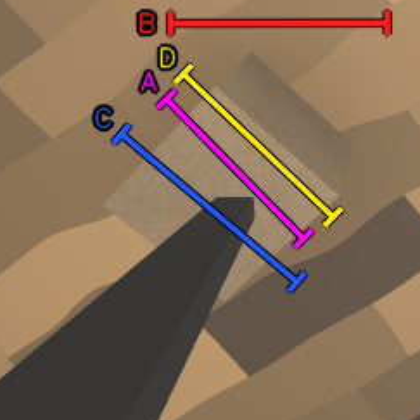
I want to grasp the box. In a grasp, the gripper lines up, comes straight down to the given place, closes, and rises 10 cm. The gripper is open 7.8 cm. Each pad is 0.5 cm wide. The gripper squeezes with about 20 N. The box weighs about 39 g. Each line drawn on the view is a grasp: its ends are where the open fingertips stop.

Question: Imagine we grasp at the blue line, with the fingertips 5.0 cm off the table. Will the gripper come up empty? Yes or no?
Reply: Yes
